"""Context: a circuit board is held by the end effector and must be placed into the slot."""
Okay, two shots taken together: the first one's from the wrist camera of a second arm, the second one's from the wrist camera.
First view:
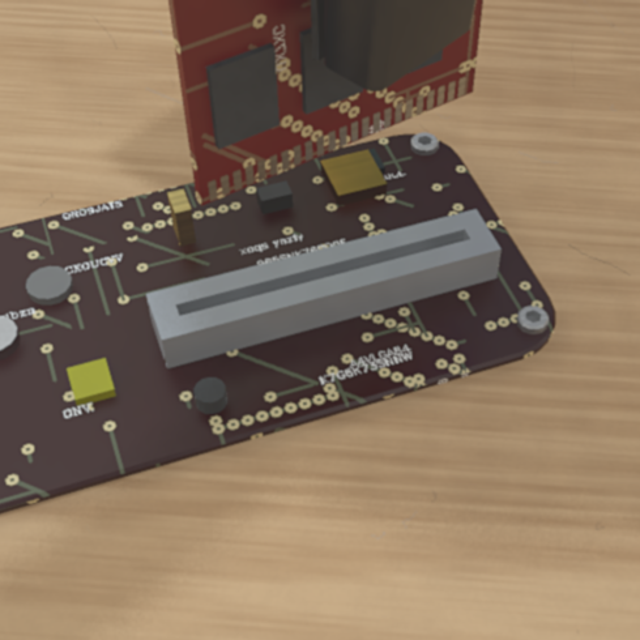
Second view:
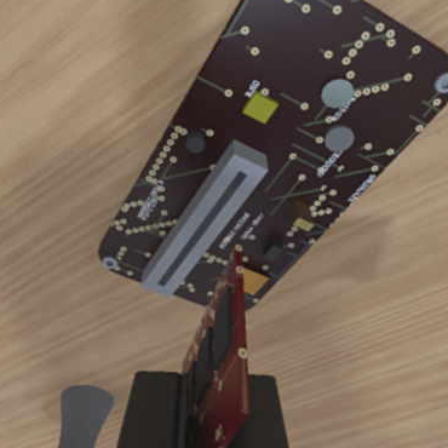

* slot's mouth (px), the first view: [327, 271]
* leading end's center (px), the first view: [341, 144]
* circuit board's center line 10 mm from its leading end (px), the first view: [341, 90]
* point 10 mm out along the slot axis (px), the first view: [326, 226]
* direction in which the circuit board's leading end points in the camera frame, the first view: [-0.02, 0.63, 0.78]
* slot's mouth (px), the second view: [198, 234]
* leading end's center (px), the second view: [208, 310]
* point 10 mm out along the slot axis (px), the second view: [196, 261]
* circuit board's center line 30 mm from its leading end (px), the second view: [204, 435]
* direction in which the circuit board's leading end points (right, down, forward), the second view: [0.03, -0.55, 0.83]
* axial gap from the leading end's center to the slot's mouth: 19.6 mm
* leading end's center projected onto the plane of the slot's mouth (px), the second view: [210, 253]
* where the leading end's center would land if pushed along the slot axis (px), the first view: [342, 235]
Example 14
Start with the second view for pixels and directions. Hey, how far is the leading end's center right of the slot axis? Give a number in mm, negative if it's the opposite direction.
+3.7
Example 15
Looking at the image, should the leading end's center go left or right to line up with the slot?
left
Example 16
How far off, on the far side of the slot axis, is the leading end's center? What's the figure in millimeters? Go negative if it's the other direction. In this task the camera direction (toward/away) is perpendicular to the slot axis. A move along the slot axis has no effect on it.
+7.4
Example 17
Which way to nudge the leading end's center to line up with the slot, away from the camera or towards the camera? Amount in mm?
towards, 7.4 mm
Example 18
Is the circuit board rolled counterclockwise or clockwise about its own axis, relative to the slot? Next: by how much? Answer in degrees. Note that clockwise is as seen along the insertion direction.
counterclockwise, 13°
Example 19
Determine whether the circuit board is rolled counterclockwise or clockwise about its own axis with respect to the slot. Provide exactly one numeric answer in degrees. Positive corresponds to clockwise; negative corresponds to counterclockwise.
-13
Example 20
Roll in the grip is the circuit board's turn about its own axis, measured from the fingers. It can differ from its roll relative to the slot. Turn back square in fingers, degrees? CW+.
-15°
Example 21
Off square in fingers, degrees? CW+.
+15°
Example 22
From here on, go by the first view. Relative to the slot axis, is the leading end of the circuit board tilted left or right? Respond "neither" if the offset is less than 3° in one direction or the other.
neither
